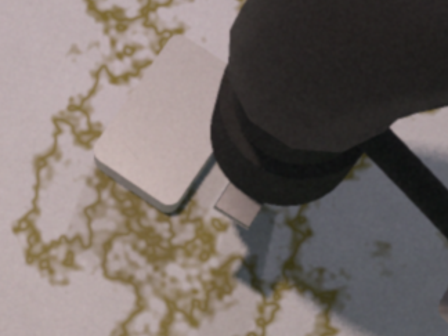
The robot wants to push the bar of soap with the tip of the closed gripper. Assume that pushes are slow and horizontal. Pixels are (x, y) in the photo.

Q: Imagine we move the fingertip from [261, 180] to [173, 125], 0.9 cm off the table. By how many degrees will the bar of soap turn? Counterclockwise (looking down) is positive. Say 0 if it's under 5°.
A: 0

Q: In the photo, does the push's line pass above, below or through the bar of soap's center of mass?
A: Through it

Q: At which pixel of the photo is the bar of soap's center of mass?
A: [173, 123]

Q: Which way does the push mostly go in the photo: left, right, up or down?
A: left
